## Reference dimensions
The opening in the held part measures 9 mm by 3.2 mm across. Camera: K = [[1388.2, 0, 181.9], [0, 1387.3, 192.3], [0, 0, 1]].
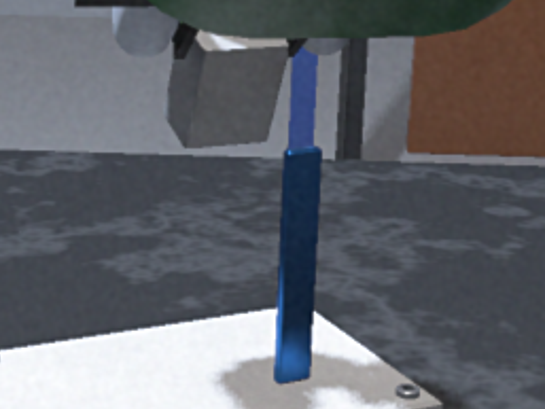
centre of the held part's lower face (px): [214, 127]
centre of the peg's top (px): [303, 147]
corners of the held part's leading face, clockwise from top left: [161, 112], [243, 106], [268, 142], [184, 150]
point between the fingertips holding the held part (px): [231, 20]
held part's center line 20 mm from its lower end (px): [232, 47]
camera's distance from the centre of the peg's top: 29.7 cm
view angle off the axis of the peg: 75°
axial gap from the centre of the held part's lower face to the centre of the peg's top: 4 mm
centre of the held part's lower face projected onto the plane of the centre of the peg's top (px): [214, 146]
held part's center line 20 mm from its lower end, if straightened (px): [217, 34]
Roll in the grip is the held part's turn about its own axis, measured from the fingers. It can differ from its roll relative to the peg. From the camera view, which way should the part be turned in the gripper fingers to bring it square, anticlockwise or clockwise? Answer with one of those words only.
clockwise
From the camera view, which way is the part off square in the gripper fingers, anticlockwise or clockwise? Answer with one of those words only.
anticlockwise
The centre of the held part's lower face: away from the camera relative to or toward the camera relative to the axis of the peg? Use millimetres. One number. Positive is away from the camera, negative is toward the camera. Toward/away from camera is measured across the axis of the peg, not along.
-2
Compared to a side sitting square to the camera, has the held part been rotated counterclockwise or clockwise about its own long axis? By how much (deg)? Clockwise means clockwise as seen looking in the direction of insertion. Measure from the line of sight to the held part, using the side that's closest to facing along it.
counterclockwise, 29°
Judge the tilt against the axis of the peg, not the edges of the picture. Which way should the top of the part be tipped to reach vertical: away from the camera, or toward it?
away
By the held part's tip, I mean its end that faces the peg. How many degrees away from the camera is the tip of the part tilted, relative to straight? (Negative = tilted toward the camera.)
19°
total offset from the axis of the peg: 19 mm
